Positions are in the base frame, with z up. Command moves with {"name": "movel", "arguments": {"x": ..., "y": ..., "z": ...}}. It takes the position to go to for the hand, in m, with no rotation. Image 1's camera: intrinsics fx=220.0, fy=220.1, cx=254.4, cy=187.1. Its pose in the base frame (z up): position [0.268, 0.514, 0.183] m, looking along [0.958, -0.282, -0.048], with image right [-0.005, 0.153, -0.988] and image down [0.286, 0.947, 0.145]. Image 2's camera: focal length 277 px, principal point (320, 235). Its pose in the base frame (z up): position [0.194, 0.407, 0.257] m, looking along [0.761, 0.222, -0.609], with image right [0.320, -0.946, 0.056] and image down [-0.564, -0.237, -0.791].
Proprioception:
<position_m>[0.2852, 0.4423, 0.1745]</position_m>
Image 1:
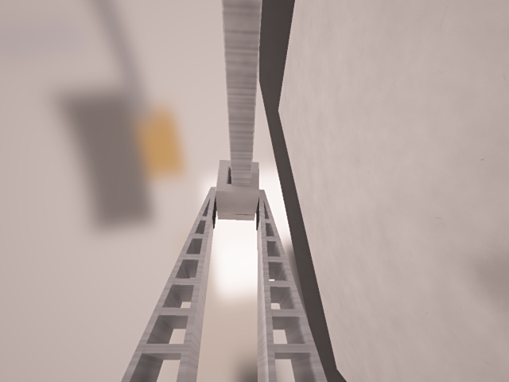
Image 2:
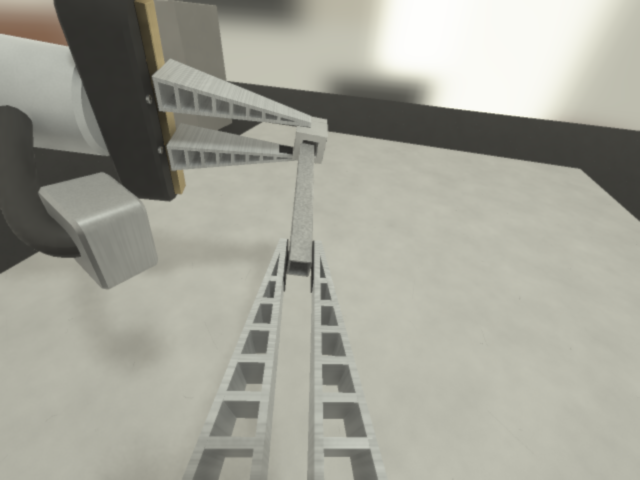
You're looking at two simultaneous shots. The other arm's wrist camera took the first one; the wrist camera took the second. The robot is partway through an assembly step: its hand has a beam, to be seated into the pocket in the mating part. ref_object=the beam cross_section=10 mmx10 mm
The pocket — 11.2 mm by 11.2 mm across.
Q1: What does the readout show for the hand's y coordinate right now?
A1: 0.4423 m
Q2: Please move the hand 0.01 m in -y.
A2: {"name": "movel", "arguments": {"x": 0.2852, "y": 0.4323, "z": 0.1745}}
